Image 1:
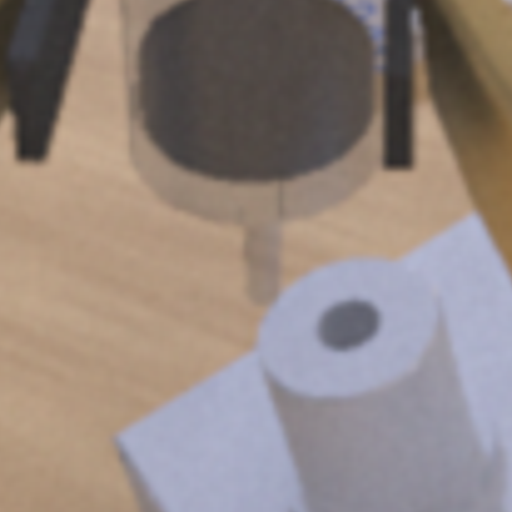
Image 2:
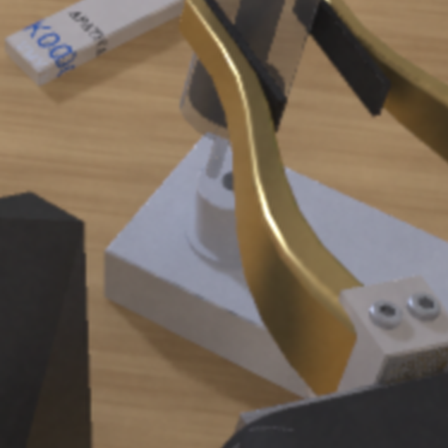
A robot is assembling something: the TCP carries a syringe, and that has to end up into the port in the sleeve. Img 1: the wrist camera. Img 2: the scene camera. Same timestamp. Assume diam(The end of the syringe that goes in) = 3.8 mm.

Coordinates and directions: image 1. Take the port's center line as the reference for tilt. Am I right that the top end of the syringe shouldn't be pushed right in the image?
Yes
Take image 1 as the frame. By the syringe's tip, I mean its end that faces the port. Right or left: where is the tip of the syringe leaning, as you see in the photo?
left
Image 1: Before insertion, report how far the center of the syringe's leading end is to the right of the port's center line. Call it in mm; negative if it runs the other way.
-6.7
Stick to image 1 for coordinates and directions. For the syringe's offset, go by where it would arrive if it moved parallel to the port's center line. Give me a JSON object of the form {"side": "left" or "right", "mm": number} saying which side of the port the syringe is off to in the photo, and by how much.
{"side": "left", "mm": 6.7}
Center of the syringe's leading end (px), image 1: (263, 294)
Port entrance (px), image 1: (348, 324)
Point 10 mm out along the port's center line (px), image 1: (324, 245)
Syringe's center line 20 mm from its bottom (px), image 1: (258, 120)
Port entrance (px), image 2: (235, 181)
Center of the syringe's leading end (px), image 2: (211, 174)
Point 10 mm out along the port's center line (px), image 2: (237, 151)
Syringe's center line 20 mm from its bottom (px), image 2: (231, 106)
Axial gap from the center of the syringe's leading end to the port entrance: 6.1 mm
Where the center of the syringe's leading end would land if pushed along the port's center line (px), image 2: (210, 192)
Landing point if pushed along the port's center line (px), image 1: (278, 342)
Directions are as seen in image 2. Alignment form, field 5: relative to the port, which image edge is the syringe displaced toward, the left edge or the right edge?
Left edge
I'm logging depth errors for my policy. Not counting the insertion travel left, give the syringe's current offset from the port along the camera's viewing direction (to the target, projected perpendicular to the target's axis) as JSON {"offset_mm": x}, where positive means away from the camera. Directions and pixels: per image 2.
{"offset_mm": -4.0}
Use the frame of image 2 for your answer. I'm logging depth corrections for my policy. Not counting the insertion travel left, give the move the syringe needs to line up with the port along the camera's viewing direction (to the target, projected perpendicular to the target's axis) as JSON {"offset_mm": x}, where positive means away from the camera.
{"offset_mm": 4.0}
